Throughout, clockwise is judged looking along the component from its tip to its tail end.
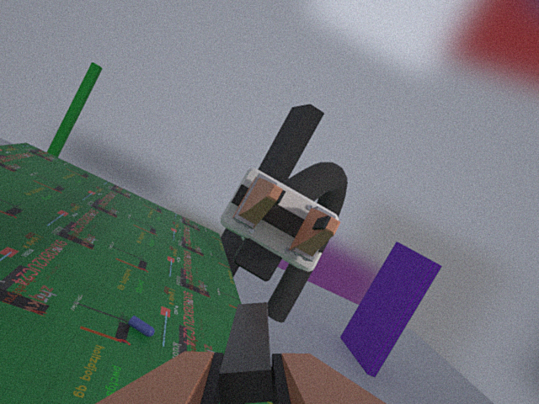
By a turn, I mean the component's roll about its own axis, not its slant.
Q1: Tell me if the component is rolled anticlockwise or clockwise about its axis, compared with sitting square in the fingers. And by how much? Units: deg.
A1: Clockwise, 6 deg

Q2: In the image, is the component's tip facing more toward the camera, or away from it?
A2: Away
